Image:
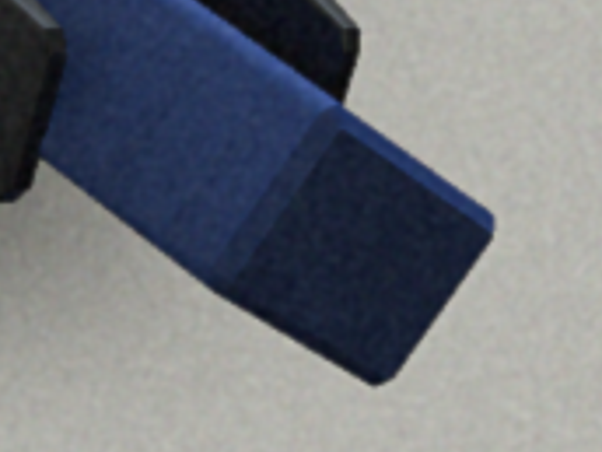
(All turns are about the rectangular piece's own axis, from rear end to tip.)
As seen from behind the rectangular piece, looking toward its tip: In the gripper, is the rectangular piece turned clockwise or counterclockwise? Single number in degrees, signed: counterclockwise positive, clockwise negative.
26

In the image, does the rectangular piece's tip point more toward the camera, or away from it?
Toward

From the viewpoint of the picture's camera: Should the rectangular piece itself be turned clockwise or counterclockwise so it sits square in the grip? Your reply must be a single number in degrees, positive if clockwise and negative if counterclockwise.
-26
